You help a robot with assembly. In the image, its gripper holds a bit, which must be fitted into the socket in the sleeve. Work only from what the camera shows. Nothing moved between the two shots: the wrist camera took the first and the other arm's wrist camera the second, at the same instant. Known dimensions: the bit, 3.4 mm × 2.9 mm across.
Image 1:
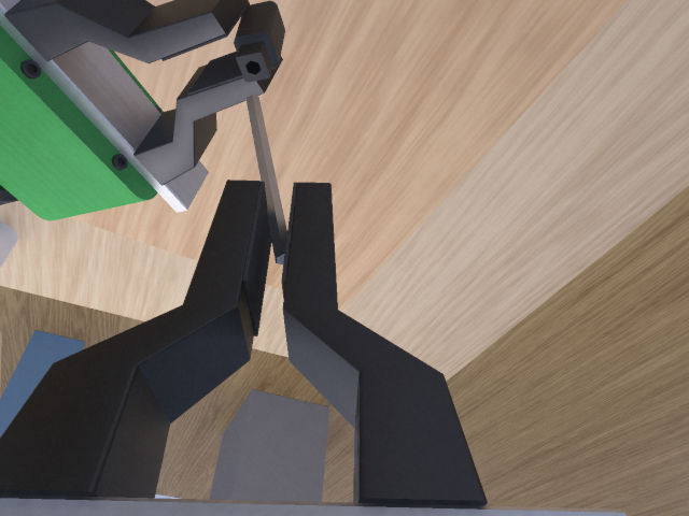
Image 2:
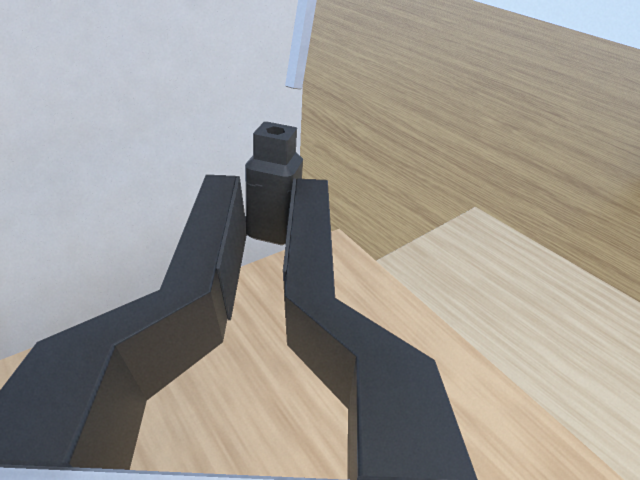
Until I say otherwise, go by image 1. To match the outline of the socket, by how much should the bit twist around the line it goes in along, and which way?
Anticlockwise, 14°.
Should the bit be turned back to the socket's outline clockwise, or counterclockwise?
counterclockwise
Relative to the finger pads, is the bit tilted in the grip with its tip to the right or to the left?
Left
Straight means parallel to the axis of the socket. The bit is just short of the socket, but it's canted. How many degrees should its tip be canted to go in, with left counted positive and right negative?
-13°
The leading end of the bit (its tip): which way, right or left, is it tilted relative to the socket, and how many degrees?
Left, 13°
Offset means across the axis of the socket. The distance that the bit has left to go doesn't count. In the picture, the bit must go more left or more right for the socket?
More left
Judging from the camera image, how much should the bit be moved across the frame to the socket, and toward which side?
2 mm toward the left
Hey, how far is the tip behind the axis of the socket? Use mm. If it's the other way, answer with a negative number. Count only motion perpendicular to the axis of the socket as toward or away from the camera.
3
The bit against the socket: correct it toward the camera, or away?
toward the camera
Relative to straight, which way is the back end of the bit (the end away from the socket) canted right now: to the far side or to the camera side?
Camera side
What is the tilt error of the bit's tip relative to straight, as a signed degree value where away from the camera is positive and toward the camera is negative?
+5°
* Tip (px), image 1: (252, 100)
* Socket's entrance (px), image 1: (253, 67)
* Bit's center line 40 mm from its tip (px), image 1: (277, 224)
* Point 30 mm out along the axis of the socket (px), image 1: (233, 149)
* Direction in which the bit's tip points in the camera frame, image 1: [-0.23, -0.74, 0.63]
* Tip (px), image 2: (293, 87)
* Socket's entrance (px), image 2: (275, 130)
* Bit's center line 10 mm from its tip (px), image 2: (303, 26)
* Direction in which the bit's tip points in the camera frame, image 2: [-0.19, 0.90, 0.39]
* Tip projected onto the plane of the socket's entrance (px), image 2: (291, 133)
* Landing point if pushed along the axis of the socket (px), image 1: (257, 79)
